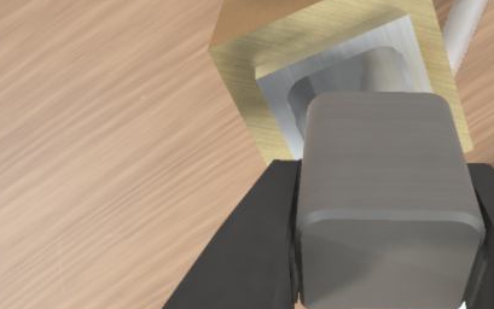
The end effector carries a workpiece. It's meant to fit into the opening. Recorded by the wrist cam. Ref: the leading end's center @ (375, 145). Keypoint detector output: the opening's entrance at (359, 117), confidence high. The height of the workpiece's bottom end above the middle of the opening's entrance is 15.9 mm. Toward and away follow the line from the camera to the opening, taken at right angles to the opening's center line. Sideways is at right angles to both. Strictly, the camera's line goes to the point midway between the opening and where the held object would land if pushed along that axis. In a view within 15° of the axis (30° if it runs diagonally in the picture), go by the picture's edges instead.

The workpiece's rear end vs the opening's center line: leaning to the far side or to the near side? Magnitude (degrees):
Far side, 9°

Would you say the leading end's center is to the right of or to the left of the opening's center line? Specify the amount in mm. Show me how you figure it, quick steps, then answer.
Leading end at (375, 145), opening at (359, 117)
Gap along the axis ≈ 15.9 mm
Pushed straight in, it lands at (360, 117)
Its miss has a component of 0.6 px right
Scale that way ≈ 4.12 px/mm
Offset = 0.6 / 4.12 = 0.1 mm
Answer: Right, 0.1 mm

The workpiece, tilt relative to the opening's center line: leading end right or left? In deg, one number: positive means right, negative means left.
15

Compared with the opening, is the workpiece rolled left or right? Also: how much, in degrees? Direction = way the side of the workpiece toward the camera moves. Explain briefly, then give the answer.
Across its leading end, its midline runs from (312, 144) to (438, 146)
Matched to the opening, that would run from (317, 160) to (438, 129)
So it's rolled about 21° right
Answer: Right, 21°

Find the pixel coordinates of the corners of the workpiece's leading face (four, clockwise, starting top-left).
(311, 91), (448, 94), (430, 190), (313, 188)

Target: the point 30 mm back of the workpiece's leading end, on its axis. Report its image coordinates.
(384, 261)

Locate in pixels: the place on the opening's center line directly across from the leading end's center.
(374, 144)

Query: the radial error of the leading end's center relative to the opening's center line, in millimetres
0.3 mm
